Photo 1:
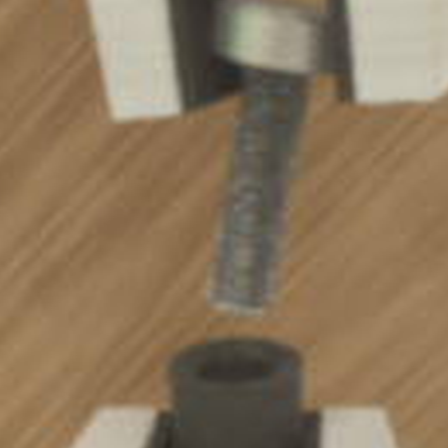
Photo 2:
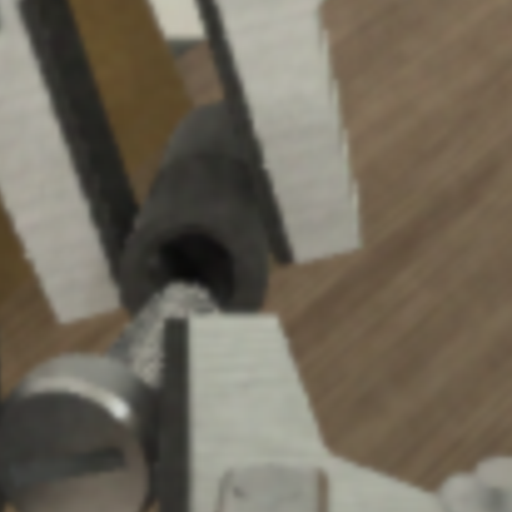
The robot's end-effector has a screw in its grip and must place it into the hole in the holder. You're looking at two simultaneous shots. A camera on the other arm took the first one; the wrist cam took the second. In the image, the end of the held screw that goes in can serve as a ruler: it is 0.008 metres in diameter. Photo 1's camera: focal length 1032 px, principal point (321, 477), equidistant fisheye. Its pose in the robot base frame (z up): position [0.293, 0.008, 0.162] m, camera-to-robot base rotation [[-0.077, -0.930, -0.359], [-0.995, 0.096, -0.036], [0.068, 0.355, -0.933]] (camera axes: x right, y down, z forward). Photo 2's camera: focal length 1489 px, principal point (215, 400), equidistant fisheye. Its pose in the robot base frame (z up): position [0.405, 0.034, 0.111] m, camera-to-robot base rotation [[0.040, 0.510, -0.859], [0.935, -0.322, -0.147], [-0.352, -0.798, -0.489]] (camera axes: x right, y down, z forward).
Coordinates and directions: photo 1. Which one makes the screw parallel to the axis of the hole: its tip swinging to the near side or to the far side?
near side

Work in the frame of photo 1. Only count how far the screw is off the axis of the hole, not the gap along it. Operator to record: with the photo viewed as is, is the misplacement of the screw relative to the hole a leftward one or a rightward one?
Rightward

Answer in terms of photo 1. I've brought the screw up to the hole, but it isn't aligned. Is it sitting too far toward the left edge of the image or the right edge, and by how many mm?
The right edge, 1 mm

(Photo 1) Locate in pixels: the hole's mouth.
(235, 361)

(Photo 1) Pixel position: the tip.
(238, 301)

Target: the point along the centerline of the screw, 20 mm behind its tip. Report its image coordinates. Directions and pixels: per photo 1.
(267, 135)

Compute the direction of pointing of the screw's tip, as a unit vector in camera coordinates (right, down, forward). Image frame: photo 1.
[-0.18, 0.83, 0.52]

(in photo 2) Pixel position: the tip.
(186, 318)

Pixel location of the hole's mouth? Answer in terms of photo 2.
(192, 280)

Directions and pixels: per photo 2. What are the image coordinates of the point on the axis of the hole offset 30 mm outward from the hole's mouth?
(161, 394)

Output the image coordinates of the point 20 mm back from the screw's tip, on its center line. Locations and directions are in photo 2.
(124, 396)

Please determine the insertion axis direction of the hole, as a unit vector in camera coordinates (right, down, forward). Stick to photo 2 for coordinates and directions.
[0.07, -0.41, 0.91]

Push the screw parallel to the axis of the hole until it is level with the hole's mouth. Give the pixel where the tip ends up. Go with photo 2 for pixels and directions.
(192, 296)

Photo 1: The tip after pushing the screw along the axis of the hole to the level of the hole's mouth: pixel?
(240, 355)

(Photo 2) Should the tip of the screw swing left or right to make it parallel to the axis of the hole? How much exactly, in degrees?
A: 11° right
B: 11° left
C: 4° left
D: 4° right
B

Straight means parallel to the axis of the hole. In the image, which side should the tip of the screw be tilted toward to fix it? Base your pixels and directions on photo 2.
Left
